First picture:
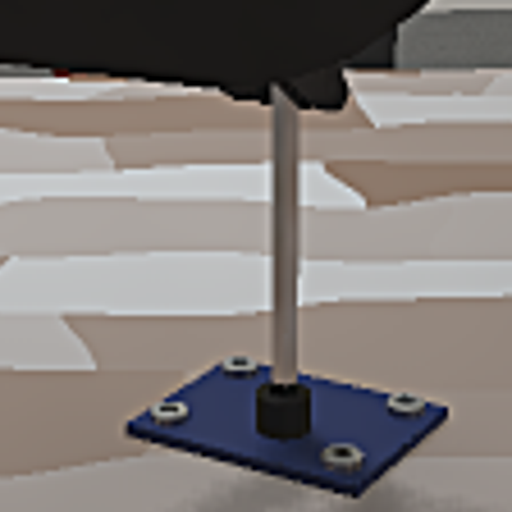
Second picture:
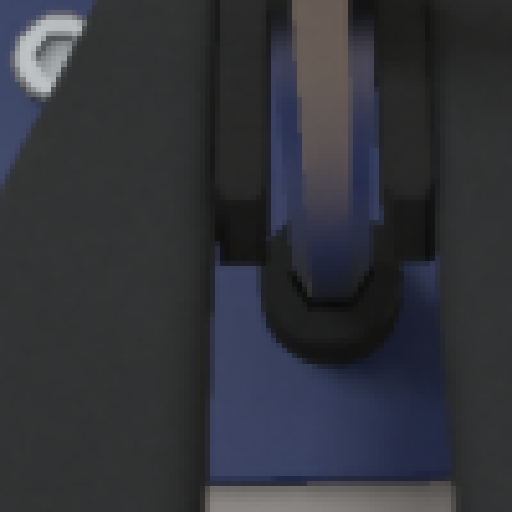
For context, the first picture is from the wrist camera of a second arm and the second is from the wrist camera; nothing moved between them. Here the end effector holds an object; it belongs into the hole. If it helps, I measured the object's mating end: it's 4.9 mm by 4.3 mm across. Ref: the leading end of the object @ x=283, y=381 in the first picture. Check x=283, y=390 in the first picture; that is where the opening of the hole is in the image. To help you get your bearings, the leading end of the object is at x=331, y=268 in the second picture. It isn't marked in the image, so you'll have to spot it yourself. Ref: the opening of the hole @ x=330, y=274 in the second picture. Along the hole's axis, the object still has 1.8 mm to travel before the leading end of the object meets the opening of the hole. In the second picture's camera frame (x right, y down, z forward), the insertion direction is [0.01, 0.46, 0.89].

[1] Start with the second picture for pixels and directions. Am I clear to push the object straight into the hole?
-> Yes. It's lined up and straight, so push it straight in.
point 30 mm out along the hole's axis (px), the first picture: x=285, y=219
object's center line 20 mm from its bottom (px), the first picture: x=284, y=267
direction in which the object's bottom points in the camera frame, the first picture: [0.04, 0.93, 0.37]
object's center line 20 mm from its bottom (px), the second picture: x=328, y=184
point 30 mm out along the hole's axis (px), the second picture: x=327, y=144
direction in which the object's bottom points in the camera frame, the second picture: [0.01, 0.46, 0.89]
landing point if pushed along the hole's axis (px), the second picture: x=331, y=274
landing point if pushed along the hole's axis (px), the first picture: x=283, y=390
